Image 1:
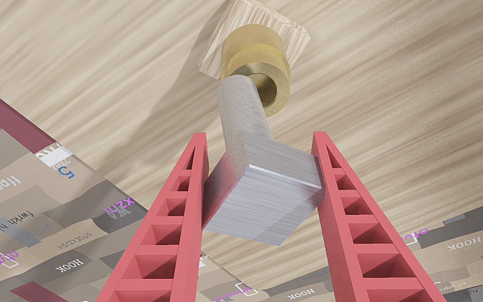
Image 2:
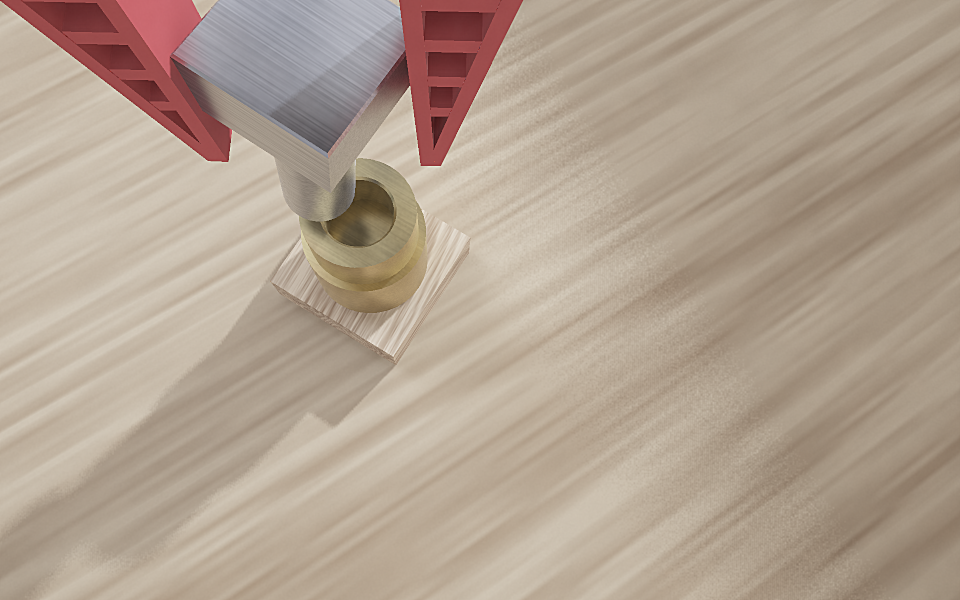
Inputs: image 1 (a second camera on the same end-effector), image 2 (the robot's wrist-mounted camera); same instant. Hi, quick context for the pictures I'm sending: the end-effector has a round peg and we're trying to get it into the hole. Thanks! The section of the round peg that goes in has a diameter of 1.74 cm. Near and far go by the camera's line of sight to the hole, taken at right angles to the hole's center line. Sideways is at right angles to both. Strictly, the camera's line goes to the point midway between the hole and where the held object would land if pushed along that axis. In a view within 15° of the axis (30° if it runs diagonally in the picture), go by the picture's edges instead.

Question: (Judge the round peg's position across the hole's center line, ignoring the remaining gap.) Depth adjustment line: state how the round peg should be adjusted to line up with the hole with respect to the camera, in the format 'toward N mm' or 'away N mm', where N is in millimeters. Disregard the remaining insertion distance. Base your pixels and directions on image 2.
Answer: toward 7 mm
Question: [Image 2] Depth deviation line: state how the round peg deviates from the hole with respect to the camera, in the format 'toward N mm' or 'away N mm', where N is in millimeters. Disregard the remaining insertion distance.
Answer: away 7 mm
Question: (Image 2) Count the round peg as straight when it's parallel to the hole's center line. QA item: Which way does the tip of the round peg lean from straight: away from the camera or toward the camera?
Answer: The tip leans 5° away from the camera.
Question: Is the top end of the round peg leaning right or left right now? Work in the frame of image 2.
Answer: Right
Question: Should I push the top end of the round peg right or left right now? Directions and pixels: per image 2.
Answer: Left
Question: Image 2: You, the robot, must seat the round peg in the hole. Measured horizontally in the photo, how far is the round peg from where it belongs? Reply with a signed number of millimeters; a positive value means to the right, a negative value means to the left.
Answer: -7 mm
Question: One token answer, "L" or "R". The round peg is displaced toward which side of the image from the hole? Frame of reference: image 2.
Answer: L
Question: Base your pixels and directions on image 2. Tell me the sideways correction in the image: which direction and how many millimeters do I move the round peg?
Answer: Right, 7 mm
